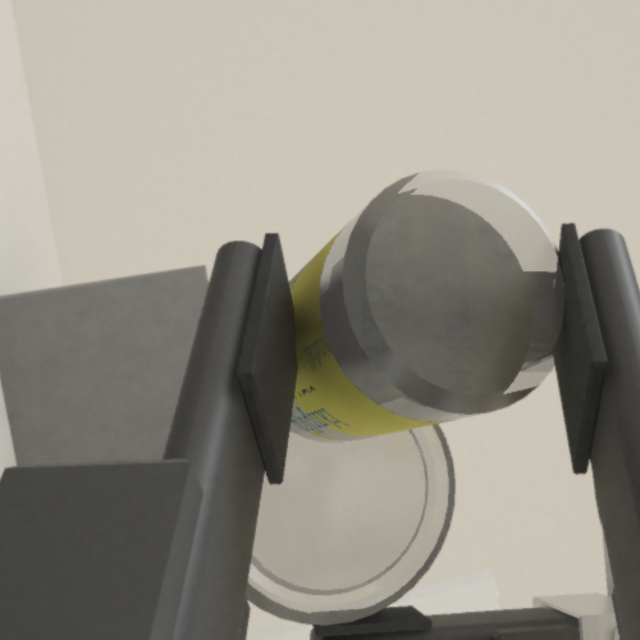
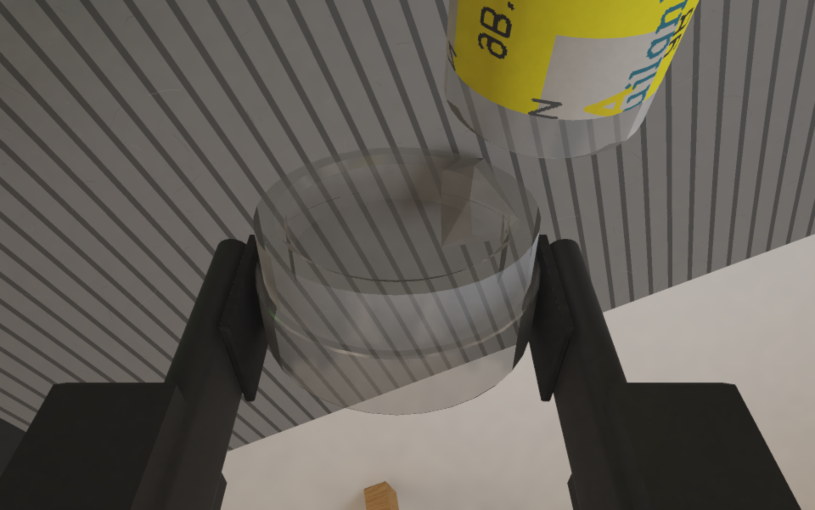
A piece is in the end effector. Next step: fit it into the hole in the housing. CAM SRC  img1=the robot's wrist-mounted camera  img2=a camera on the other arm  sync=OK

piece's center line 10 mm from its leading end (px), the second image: (555, 38)
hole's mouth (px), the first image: (327, 486)
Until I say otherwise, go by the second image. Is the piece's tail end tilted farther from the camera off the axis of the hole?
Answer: no
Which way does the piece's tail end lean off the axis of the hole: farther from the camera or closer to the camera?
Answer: closer
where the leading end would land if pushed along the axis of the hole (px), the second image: (524, 209)
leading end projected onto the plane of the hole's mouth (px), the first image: (335, 373)
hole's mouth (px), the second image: (397, 205)
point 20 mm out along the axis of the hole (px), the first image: (321, 487)
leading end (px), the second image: (540, 98)
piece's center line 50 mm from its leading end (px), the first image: (446, 296)
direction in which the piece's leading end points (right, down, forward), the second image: [0.00, 0.58, 0.81]
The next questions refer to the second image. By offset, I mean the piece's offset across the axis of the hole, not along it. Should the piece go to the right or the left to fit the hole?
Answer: It should go to the left.
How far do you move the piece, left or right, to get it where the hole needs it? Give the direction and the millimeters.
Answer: 22.0 mm left
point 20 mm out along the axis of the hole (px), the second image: (396, 91)
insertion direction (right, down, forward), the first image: [-0.08, 0.27, 0.96]
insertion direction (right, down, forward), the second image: [0.00, 0.82, 0.58]
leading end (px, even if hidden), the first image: (330, 358)
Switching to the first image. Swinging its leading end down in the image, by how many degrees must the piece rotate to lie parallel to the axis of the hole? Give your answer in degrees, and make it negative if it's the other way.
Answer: -1
